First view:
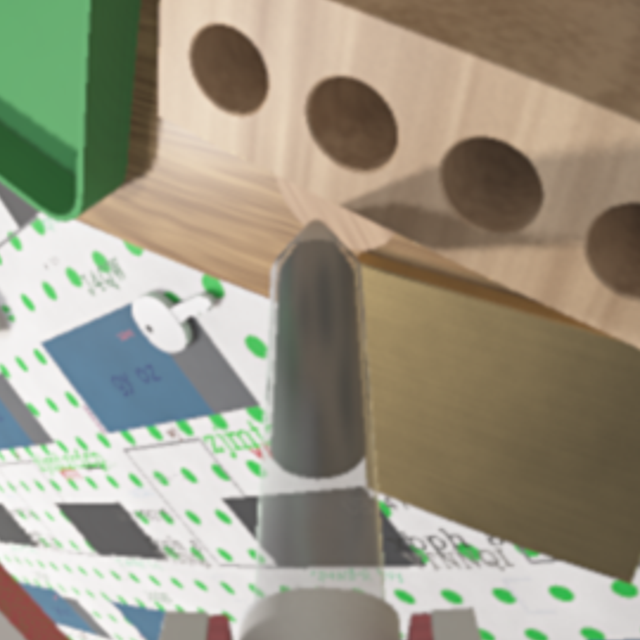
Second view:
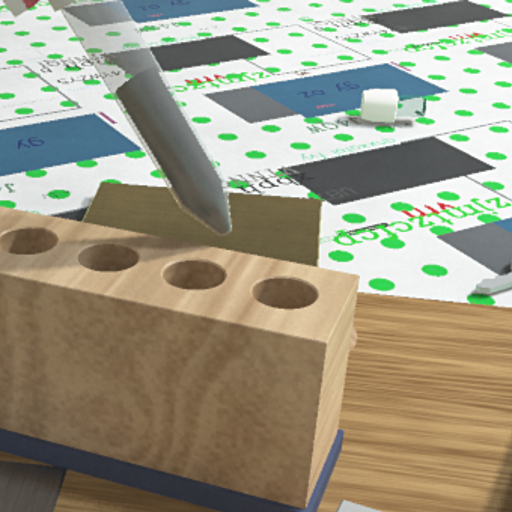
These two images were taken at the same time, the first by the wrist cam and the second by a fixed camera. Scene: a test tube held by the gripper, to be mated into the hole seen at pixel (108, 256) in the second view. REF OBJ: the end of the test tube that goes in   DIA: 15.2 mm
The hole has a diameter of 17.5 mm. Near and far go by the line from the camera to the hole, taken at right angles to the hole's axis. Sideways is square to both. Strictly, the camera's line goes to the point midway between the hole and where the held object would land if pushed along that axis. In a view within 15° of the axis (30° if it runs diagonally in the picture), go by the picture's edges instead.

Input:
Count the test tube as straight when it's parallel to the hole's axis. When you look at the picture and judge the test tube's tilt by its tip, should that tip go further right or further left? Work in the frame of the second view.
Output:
The tip should go further left.

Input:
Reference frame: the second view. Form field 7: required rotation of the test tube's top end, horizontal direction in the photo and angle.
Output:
Right, 32°

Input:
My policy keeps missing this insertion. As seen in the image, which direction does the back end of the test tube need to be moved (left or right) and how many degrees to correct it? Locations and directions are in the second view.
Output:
Right, 32 degrees

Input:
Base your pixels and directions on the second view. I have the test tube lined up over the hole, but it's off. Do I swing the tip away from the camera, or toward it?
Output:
Away from the camera.

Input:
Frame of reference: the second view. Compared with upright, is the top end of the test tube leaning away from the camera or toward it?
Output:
away

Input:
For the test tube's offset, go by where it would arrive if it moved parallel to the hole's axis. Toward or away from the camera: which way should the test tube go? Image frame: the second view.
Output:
Toward the camera

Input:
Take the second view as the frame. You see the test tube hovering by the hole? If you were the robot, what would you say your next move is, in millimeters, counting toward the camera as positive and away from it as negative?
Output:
+11 mm

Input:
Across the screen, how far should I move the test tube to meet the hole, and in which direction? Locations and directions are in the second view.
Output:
34 mm to the left
